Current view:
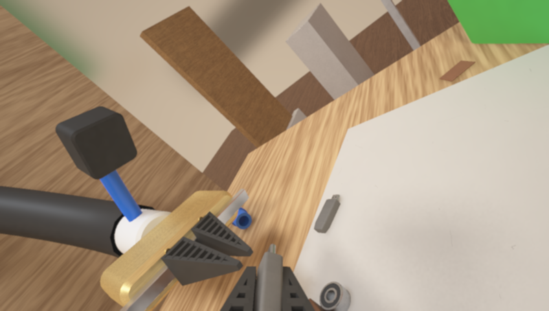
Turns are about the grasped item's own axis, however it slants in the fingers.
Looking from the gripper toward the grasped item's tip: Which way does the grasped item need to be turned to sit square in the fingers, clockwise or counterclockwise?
Counterclockwise
